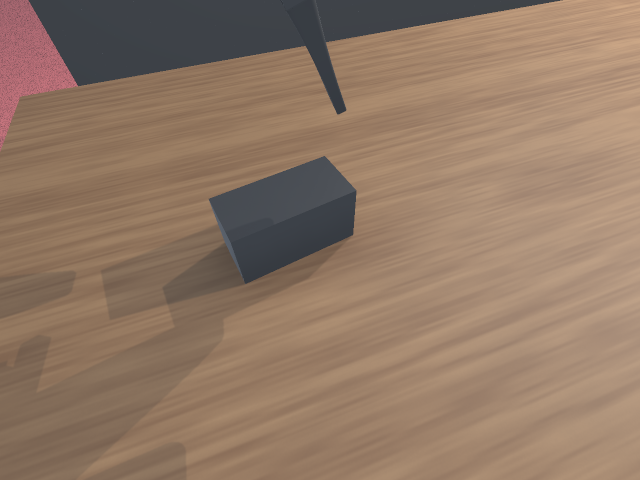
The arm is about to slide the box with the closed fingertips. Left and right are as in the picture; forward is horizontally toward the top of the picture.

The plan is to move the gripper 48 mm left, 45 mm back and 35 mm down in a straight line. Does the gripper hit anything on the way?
No.
